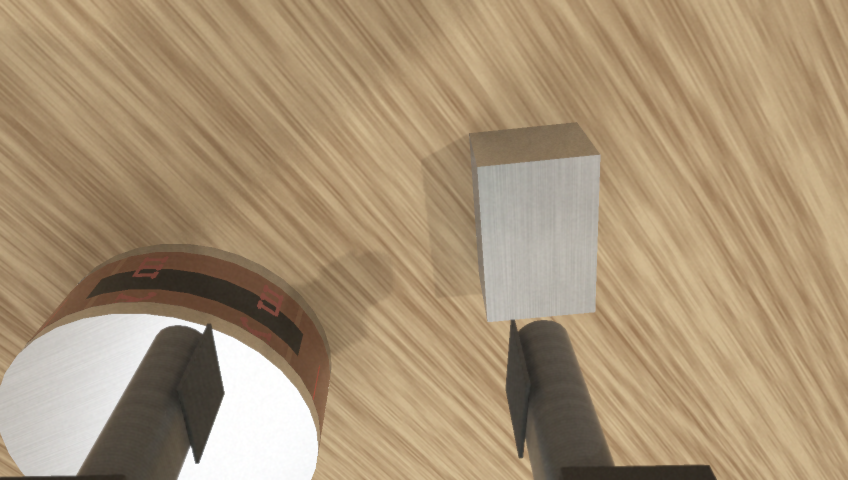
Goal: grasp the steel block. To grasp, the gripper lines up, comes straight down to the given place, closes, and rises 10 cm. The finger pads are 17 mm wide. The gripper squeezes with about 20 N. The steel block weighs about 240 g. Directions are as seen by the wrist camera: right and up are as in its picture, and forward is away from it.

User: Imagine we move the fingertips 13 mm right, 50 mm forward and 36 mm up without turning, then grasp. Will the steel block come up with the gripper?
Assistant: No

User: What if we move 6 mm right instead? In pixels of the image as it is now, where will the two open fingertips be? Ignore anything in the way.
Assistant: [247, 359] and [536, 355]
